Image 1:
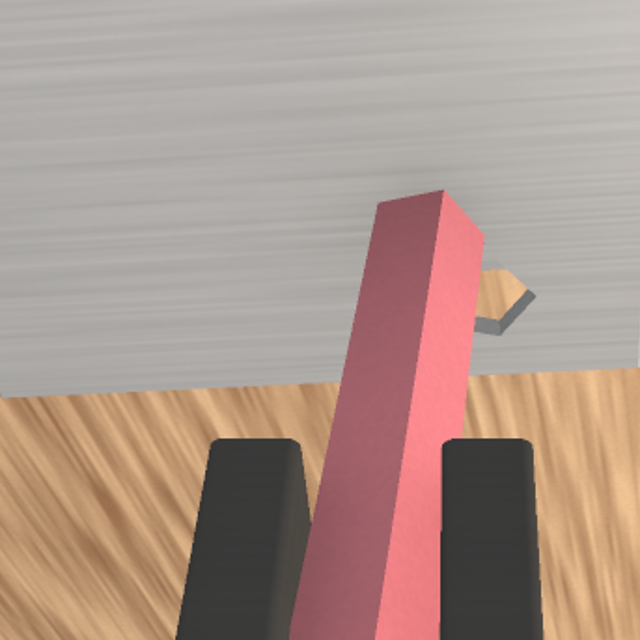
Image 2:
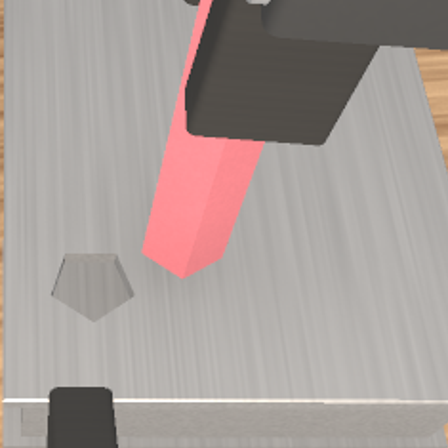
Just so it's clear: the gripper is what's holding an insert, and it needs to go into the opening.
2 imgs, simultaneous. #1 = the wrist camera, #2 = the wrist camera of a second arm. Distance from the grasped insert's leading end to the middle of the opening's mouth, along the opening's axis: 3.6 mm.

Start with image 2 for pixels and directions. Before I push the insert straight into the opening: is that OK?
Not yet. Swing the insert's tail end 5 degrees towards the camera, pivoting on its tip. Twist it 4 degrees counterclockwise, as seen from its tail end. Move the insert 13.8 mm left and 10.4 mm towards the camera. Then push it straight in.
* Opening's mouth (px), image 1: (479, 299)
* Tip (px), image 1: (426, 232)
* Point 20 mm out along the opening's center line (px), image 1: (481, 405)
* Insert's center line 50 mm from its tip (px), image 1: (374, 548)
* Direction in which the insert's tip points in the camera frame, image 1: [0.10, -0.73, 0.67]
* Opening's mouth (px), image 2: (92, 283)
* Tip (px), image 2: (181, 245)
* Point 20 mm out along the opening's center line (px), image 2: (103, 222)
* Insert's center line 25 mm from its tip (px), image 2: (209, 148)
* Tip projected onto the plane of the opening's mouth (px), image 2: (177, 255)
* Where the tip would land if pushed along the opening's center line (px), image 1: (426, 214)
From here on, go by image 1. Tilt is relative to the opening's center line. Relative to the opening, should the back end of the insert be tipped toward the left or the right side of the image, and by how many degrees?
Toward the right side, 5 degrees
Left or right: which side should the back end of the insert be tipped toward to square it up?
Right
